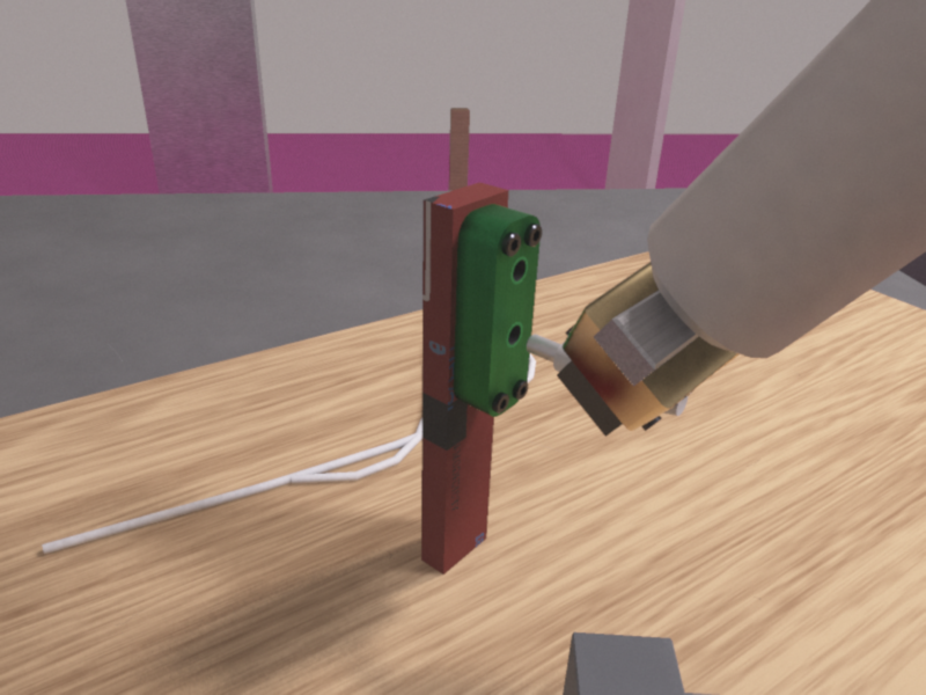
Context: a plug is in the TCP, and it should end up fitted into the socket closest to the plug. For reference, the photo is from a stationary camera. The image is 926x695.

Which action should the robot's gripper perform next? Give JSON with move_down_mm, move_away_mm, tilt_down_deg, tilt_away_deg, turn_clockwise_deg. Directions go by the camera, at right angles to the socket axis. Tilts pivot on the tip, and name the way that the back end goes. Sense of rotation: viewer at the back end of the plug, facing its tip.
{"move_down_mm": -0.3, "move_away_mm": 0.4, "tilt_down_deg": 0, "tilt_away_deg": 1, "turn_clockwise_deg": 0}

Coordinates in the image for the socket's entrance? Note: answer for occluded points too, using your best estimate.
(514, 334)

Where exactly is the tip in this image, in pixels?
(530, 342)

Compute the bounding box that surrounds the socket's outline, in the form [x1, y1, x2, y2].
[508, 324, 520, 344]

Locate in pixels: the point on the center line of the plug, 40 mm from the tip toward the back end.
(660, 395)

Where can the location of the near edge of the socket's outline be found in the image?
(509, 332)

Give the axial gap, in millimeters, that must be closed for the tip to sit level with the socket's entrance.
6 mm

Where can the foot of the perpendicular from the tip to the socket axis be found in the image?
(531, 341)

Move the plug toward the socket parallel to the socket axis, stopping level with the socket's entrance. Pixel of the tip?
(513, 335)

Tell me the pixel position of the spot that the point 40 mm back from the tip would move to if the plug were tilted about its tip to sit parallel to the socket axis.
(661, 395)
